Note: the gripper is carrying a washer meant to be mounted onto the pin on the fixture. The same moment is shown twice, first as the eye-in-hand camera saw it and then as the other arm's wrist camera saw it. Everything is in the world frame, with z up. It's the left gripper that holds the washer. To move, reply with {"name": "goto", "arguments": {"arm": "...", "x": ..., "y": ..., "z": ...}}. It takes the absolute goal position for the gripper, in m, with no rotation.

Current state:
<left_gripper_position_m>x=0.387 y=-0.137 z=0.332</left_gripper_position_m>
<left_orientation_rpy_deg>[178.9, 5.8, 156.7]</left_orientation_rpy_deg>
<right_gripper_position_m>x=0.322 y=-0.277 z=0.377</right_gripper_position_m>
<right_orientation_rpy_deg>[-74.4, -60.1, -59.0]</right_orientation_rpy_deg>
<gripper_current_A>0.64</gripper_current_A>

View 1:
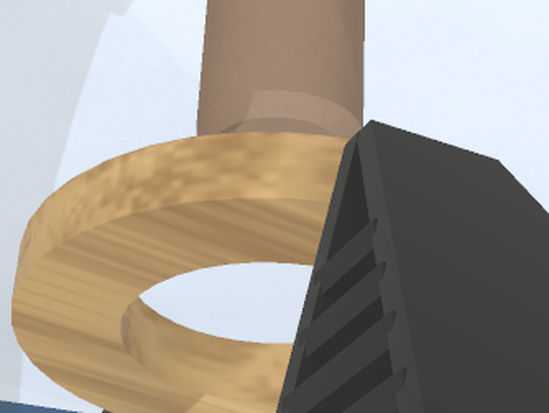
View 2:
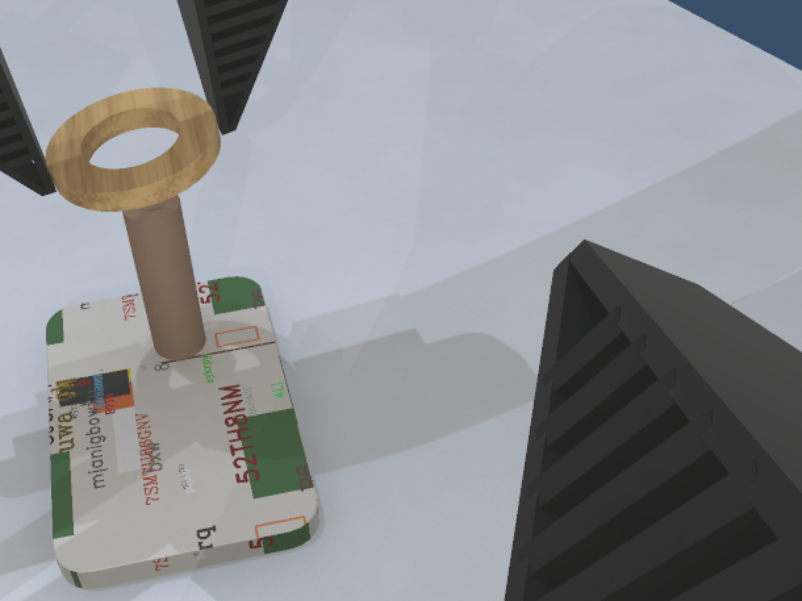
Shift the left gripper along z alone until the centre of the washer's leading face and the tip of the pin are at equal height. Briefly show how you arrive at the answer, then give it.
Now at x=0.387 y=-0.137 z=0.332
Move by x=0.000 y=0.000 z=-0.012
x: 0.387 + 0.000 = 0.387
y: -0.137 + 0.000 = -0.137
z: 0.332 - 0.012 = 0.320
Final answer: {"name": "goto", "arguments": {"arm": "left", "x": 0.387, "y": -0.137, "z": 0.320}}
